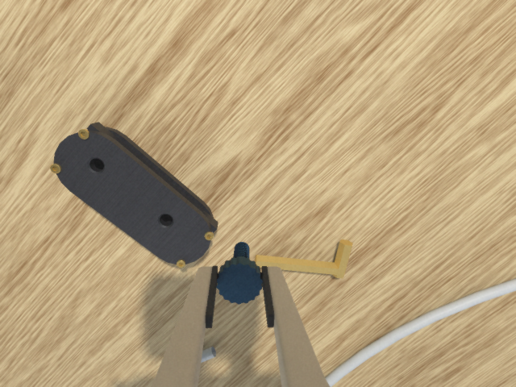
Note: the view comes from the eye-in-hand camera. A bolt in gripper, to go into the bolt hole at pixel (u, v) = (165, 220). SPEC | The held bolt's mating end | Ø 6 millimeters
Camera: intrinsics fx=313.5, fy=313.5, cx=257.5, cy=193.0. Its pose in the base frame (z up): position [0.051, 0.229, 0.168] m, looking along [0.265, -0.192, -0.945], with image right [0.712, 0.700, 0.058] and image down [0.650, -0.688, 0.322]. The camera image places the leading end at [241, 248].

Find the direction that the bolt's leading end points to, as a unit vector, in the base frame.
[0.06, -0.01, -1.00]
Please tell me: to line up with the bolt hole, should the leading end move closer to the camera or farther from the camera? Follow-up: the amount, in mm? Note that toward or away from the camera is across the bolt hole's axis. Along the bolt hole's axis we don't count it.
farther, 16.1 mm
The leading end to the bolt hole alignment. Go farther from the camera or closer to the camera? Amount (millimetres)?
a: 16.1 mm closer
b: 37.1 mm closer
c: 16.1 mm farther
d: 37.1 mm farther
c
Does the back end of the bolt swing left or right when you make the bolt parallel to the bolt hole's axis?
right
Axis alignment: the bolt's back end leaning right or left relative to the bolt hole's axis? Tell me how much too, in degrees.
left, 3°
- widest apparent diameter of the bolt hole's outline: 13 px
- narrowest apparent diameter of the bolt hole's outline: 12 px
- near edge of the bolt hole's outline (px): [167, 215]
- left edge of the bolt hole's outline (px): [159, 219]
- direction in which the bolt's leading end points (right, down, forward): [-0.02, -0.27, 0.96]
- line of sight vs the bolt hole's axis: 27°
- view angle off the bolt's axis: 26°
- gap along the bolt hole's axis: 40.2 mm
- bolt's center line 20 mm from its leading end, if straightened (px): [242, 278]
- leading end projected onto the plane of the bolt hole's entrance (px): [241, 209]
